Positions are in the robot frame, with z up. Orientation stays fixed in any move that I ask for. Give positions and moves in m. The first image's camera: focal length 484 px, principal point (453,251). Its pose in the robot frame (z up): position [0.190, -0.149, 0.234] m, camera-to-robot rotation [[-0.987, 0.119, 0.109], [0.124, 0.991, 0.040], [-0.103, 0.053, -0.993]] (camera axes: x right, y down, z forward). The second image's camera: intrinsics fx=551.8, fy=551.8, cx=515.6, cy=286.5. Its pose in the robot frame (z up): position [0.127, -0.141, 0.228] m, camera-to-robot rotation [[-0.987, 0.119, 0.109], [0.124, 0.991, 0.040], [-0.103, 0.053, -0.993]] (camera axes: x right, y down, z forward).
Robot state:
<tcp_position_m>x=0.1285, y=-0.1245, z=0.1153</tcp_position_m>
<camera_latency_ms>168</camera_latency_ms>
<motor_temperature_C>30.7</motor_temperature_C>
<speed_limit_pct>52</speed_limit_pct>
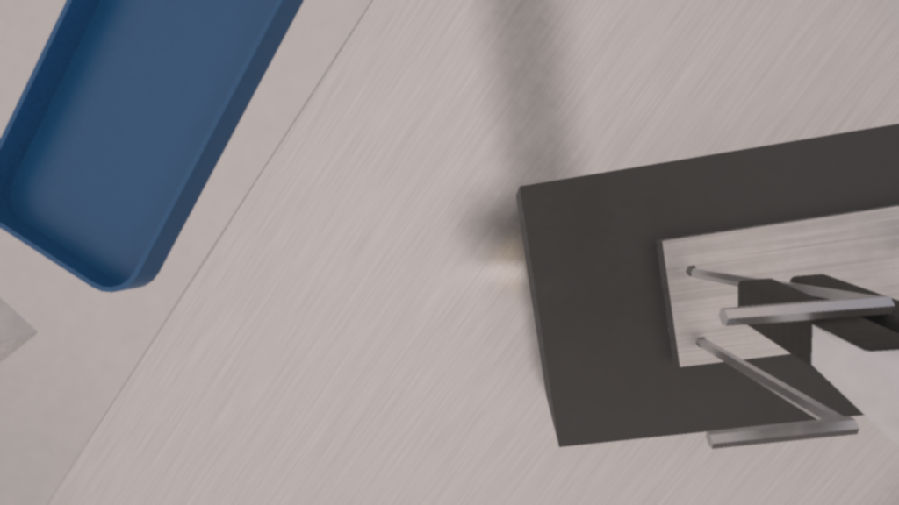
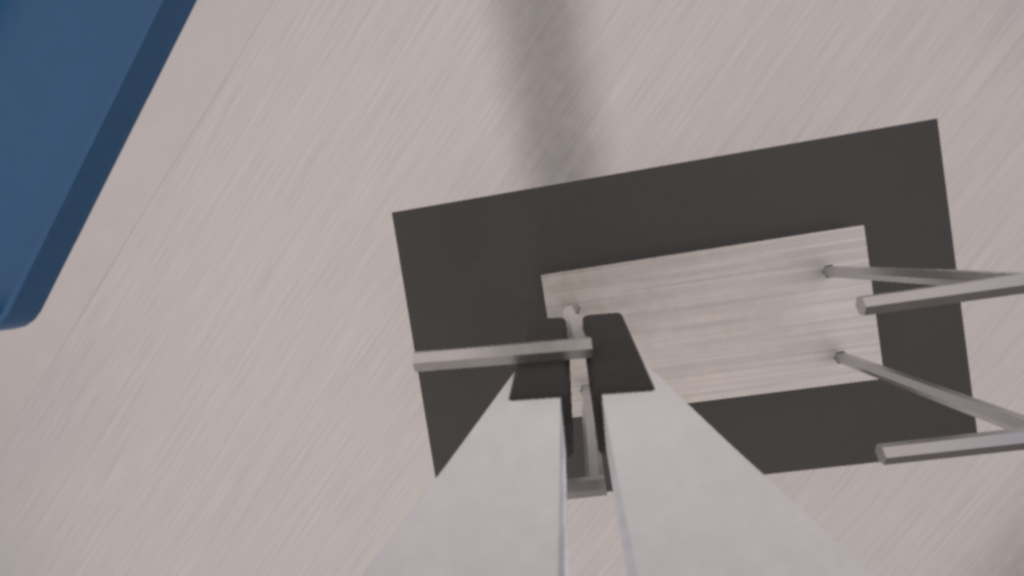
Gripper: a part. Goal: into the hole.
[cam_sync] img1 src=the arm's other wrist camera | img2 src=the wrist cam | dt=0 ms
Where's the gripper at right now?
x=0.1285, y=-0.1245, z=0.1153

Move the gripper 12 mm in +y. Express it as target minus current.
x=0.0000, y=0.0120, z=0.0000

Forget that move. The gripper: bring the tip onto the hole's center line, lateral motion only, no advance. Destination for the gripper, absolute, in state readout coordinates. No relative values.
x=0.1271, y=-0.1244, z=0.1153
